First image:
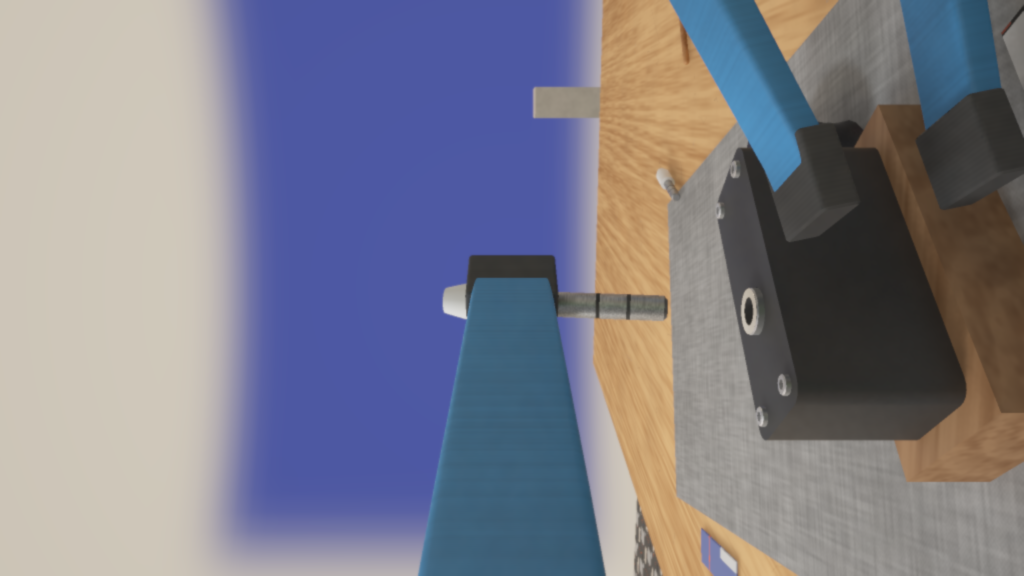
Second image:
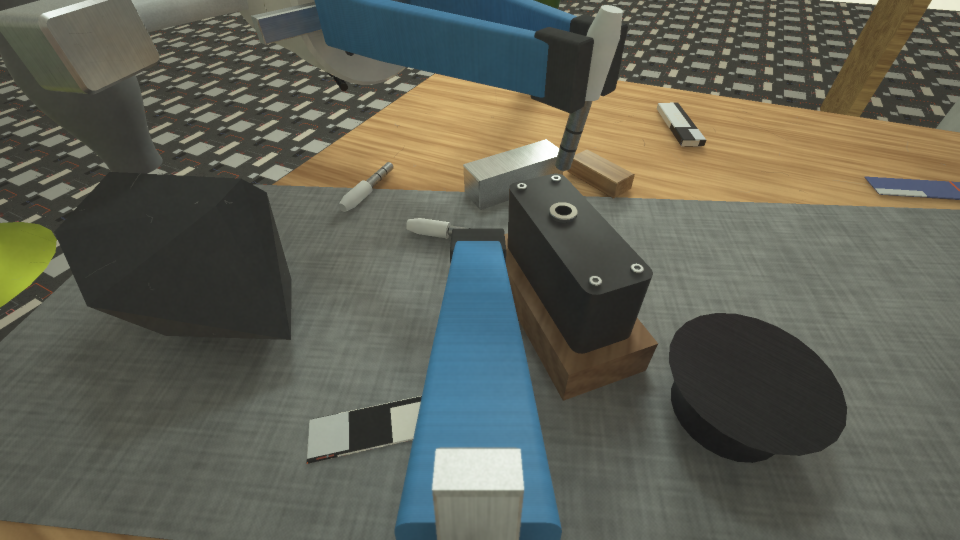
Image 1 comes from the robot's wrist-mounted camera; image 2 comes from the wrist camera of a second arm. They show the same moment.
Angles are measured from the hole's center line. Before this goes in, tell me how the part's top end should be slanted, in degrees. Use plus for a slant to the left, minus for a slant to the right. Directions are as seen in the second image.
+9°
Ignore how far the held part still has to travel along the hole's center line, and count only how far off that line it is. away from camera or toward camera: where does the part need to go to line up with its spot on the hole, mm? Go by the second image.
away from camera, 0.8 mm
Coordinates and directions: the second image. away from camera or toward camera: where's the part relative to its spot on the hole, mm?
toward camera, 0.8 mm
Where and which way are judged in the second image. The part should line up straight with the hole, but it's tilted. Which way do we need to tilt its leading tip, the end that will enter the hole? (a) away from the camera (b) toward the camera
b
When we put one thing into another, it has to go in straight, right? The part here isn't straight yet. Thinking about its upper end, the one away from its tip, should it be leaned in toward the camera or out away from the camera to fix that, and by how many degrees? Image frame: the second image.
Out away from the camera, 2 degrees.
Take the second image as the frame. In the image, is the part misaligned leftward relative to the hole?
Yes
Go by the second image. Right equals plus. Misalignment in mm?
-2.9 mm
